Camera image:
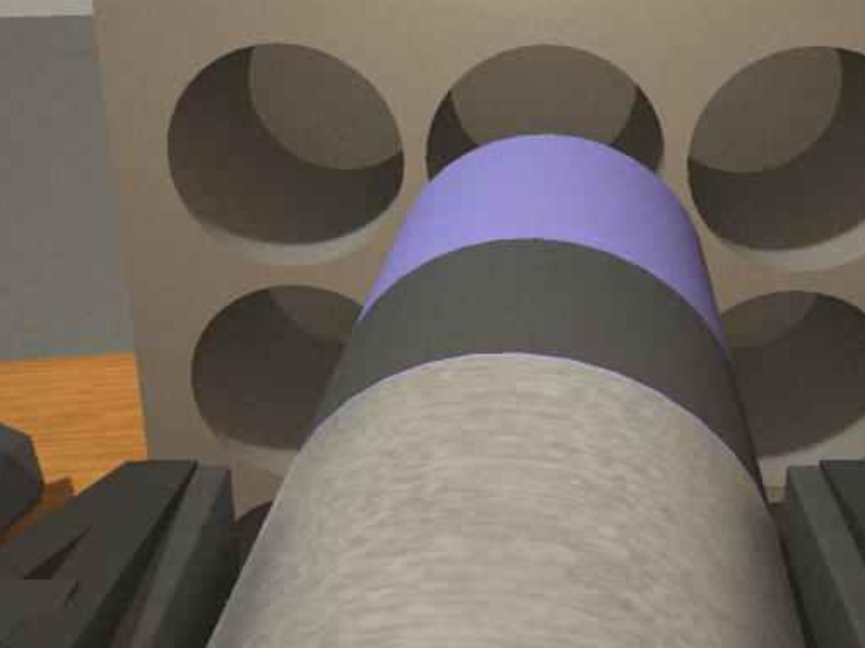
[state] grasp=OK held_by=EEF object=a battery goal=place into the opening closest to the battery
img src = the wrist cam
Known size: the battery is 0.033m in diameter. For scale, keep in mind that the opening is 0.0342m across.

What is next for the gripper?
Tilt the battery's rear end 3.4 degrees right, pivoting on its tip. Then slide it straight in.
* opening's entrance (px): (545, 160)
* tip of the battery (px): (548, 279)
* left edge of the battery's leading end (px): (395, 278)
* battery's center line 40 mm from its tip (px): (518, 603)
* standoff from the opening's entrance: 34 mm
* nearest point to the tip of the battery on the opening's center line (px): (548, 280)
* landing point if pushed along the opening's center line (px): (544, 160)
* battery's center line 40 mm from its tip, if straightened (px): (556, 605)
